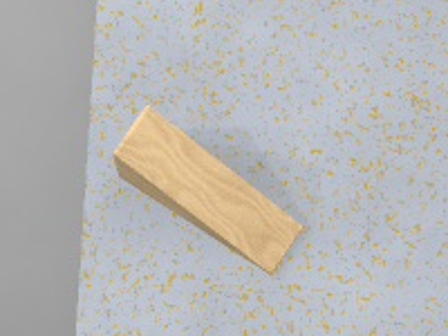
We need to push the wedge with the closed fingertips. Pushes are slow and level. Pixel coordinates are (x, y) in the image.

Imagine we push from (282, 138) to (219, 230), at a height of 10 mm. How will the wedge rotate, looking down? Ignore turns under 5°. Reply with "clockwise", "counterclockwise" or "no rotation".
clockwise
